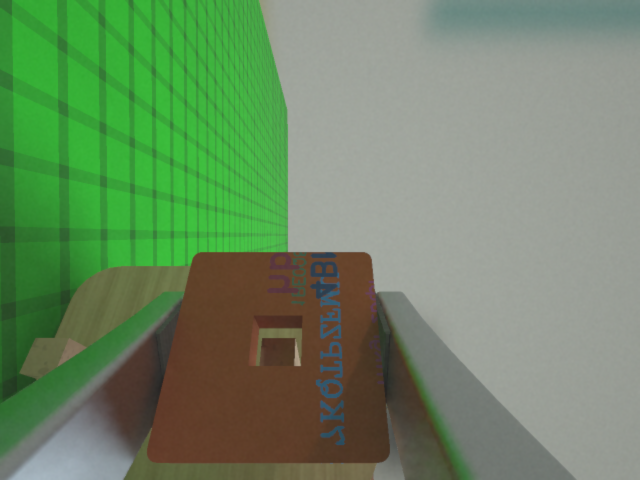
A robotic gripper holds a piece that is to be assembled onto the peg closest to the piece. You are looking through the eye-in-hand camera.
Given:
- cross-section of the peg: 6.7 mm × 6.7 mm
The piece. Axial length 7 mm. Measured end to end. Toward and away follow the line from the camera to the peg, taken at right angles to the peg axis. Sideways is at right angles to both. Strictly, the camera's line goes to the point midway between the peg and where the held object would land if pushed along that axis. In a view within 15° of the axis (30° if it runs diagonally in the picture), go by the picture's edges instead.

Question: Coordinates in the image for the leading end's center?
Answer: [280, 351]
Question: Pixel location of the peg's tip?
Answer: [277, 355]
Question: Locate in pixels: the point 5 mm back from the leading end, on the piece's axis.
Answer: [277, 343]
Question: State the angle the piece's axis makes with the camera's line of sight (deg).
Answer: 16.9°
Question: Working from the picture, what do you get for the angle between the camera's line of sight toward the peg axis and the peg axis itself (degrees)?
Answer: 16.5°
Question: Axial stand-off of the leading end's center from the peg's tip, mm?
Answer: 2.7 mm
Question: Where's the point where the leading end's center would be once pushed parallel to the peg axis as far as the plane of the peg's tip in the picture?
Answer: [281, 355]
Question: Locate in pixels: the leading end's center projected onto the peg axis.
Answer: [276, 351]
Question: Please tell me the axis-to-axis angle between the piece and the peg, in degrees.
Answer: 0.0°
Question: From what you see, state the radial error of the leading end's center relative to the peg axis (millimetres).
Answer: 0.8 mm
